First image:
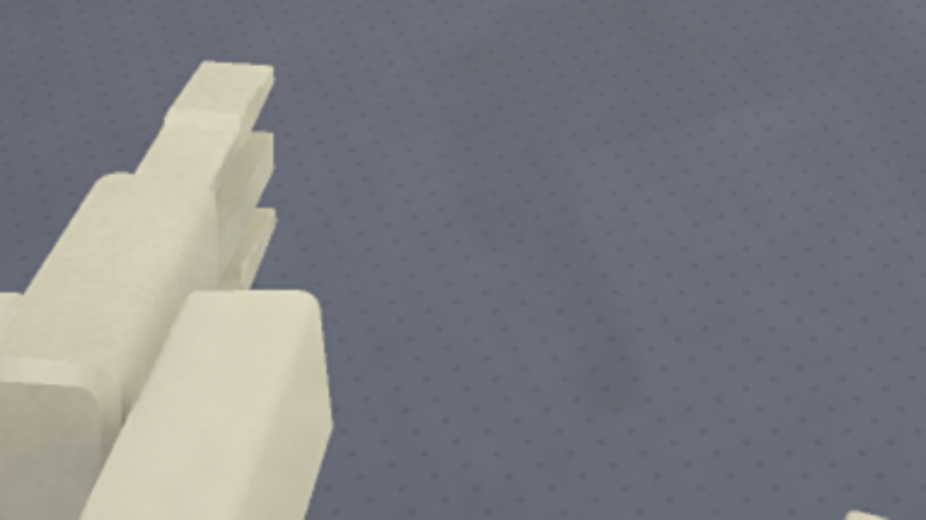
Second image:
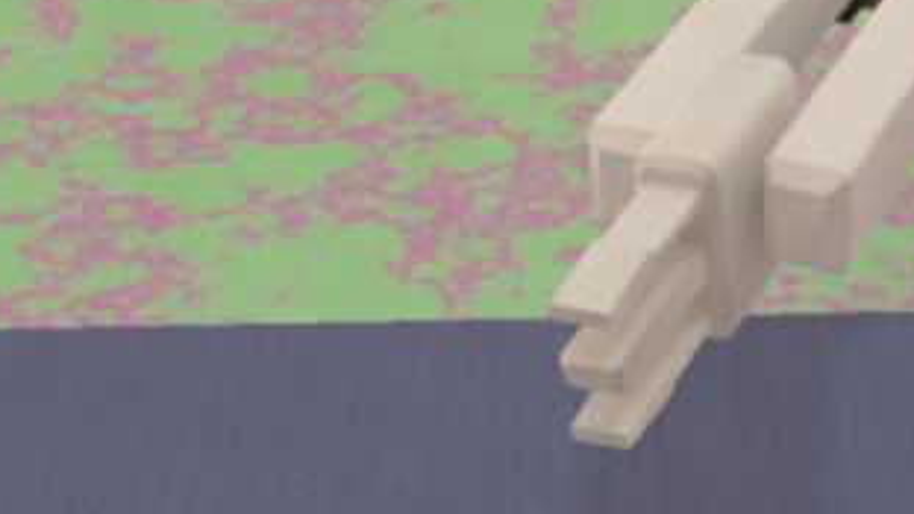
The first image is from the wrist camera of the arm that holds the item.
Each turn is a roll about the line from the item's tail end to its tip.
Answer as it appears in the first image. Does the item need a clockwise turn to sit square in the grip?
no
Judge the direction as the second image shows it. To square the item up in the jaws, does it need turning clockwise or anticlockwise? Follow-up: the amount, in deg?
clockwise, 5 degrees
